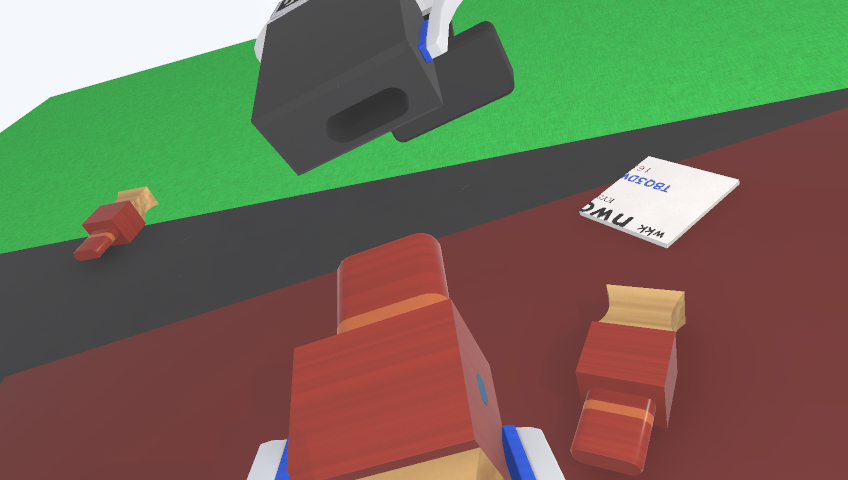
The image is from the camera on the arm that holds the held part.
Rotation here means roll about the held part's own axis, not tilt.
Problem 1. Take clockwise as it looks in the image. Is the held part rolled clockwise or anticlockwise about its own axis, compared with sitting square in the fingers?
anticlockwise

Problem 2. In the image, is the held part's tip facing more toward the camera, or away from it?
away
